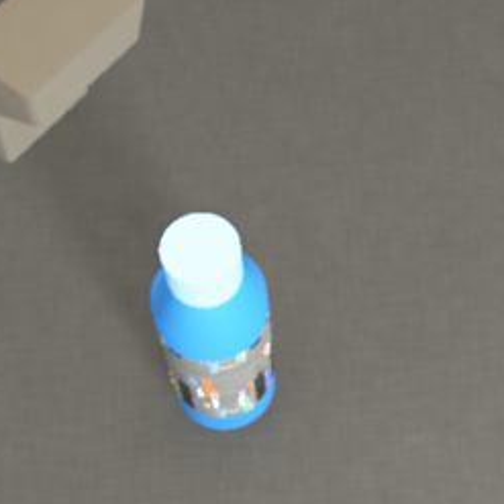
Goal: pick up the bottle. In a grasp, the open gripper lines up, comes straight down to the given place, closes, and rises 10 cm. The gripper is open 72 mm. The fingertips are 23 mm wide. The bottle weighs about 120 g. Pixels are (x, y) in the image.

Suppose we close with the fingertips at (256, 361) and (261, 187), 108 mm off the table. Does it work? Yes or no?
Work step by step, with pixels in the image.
Way in: clear.
The fingers overlap it by 21 mm from their tips.
They meet a corner or a slope.
That's too steep for friction to hold.
Answer: No
